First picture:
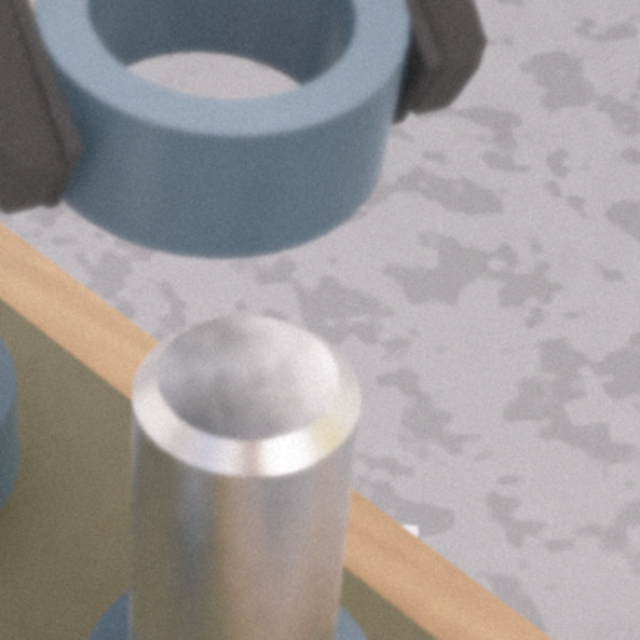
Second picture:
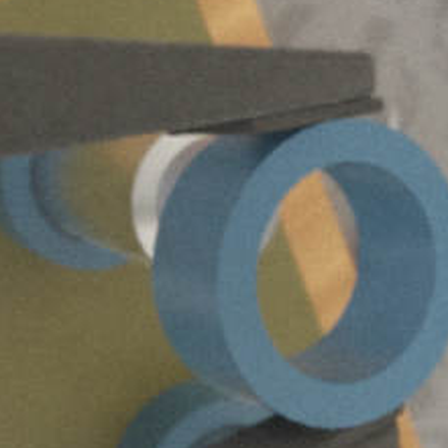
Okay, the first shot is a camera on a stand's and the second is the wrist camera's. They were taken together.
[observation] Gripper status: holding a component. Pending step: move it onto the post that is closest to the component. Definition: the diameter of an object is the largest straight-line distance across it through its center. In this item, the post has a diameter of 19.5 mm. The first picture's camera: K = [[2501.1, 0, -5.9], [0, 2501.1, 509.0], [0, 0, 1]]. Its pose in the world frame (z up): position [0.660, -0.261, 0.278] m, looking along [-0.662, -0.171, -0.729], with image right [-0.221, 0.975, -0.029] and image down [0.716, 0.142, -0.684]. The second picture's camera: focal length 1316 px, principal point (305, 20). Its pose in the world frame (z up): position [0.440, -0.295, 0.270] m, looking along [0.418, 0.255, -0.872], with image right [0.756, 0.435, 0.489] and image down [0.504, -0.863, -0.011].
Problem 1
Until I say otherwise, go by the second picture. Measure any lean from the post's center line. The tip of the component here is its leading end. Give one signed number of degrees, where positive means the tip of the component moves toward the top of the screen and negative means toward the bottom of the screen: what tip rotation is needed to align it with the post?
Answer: 3
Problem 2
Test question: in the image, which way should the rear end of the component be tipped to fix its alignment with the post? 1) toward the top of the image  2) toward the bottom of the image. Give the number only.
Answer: 2
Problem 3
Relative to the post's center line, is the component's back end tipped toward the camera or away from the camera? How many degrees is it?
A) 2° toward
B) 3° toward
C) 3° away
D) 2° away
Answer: C
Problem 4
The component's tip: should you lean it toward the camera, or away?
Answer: away
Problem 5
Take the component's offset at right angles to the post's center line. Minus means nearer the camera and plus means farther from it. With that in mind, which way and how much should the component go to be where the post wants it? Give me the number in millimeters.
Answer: +3 mm
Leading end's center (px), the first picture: (206, 136)
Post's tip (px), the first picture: (247, 377)
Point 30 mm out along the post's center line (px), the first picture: (264, 92)
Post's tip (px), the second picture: (216, 200)
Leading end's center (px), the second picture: (276, 257)
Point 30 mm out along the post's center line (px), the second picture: (349, 234)
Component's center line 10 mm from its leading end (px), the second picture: (333, 268)
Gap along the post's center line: 23 mm
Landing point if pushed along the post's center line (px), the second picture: (182, 227)
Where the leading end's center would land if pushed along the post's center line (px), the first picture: (197, 350)
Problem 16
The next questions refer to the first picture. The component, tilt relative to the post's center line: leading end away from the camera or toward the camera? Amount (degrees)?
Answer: Away, 3°
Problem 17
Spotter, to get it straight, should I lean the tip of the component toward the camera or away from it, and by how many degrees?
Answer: Toward the camera, 3°
